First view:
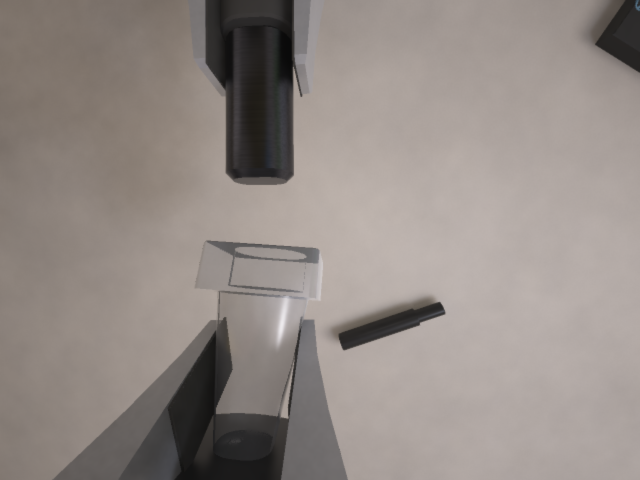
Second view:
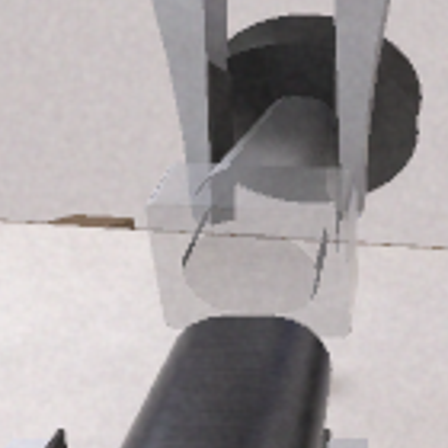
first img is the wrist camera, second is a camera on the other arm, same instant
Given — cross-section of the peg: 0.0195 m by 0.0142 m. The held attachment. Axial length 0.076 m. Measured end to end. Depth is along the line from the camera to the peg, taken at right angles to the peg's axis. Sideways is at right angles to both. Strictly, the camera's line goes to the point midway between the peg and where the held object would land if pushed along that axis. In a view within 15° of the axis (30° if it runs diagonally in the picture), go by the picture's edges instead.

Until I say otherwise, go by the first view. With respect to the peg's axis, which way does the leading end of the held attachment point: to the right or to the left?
right
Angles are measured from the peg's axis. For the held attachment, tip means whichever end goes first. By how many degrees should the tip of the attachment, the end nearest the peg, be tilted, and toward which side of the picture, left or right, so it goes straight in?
8° to the left
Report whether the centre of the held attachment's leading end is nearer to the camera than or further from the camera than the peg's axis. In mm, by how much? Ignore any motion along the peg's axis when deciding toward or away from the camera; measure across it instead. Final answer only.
3.1 mm nearer
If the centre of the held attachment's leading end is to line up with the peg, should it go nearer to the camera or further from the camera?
further
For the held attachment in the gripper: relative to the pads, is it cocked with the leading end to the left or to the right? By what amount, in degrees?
5 degrees right
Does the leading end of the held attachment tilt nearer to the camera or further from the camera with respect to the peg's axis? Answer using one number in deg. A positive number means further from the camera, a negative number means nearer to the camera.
13
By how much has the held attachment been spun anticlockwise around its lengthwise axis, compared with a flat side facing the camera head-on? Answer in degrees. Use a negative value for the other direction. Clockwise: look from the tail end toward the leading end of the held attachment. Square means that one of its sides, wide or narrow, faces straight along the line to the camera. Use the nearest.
15
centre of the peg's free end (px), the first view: (260, 181)
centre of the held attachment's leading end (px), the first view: (271, 253)
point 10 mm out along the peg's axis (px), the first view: (260, 215)
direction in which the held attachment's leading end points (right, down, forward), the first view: [0.08, -0.96, 0.28]
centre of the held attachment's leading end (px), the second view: (250, 274)
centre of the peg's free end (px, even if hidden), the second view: (252, 361)
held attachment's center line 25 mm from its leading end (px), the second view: (282, 182)
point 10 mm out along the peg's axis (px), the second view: (264, 323)
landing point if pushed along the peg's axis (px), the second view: (222, 344)
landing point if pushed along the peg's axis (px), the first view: (270, 179)
